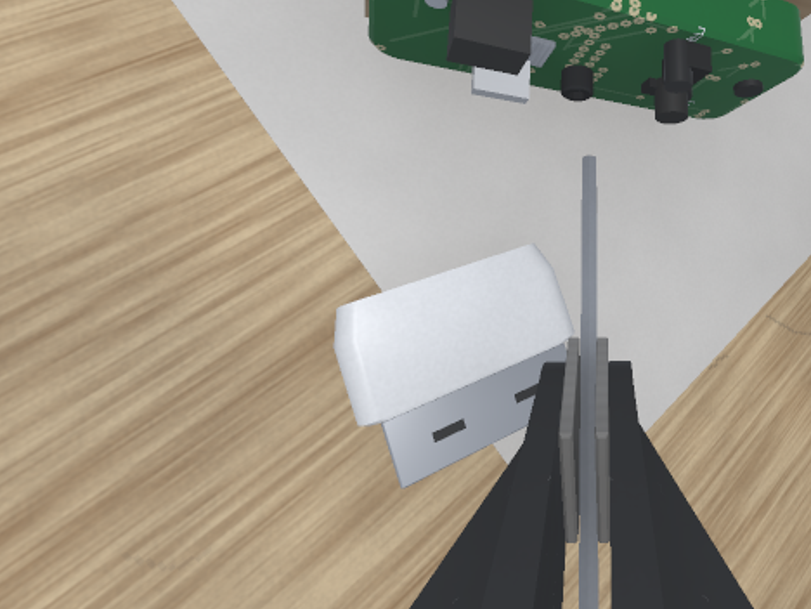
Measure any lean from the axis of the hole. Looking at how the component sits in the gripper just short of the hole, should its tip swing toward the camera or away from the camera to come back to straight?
Its tip should swing 10° toward the camera.
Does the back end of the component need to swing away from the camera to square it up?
Yes
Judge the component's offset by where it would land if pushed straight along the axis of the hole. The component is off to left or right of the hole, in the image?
Right
